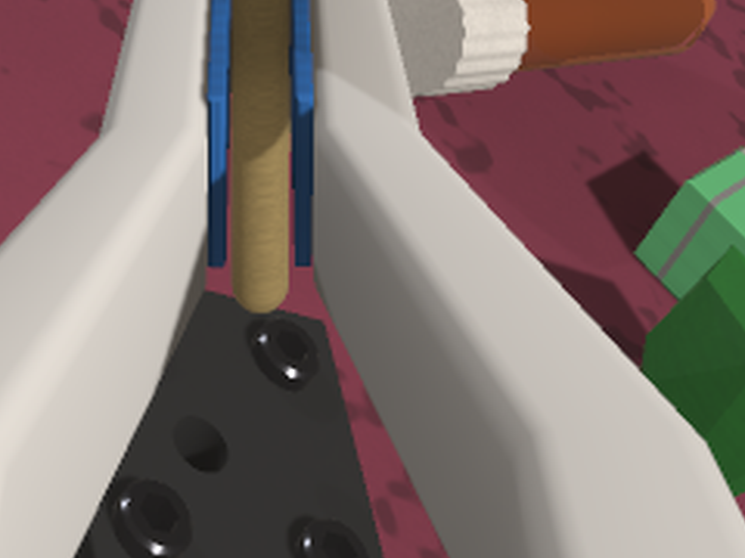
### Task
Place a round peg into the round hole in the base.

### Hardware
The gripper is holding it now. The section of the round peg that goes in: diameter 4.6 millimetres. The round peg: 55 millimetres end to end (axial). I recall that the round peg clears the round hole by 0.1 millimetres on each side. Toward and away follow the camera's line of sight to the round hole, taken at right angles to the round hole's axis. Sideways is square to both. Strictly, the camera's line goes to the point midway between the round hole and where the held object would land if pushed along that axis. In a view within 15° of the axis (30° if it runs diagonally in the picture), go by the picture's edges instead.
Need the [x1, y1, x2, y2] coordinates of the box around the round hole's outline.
[172, 415, 228, 473]
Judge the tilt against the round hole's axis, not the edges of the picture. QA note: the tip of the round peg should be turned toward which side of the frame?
Left
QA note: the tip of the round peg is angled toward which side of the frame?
Right
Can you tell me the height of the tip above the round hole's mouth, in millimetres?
6.5
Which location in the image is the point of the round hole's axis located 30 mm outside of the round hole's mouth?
(396, 149)
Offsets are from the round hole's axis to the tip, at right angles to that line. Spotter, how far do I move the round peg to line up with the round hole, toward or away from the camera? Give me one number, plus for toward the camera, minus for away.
+8.5 mm
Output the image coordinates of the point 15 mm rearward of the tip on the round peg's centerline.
(260, 139)
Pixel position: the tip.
(260, 306)
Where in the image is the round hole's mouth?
(200, 444)
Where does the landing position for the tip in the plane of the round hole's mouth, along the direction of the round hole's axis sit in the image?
(221, 364)
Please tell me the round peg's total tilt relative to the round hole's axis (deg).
29.0
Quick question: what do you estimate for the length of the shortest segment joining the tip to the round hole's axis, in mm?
8.7
